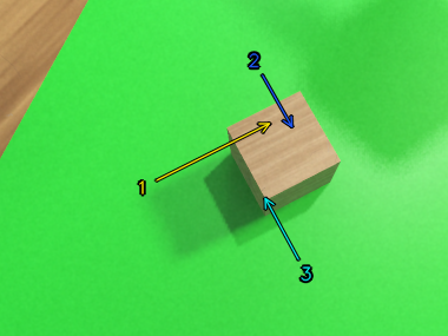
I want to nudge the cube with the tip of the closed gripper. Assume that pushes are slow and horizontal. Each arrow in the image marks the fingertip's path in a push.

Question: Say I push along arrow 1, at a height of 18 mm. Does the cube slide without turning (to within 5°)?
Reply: No.
